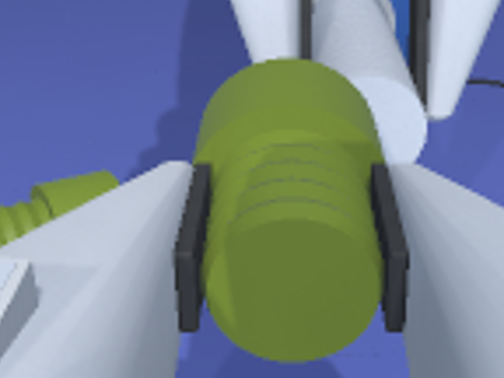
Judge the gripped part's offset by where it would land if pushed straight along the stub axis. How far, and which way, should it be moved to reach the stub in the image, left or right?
13.8 mm right

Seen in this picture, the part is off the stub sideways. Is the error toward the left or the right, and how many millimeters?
Toward the left, 13.8 mm

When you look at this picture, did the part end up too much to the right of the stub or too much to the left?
left
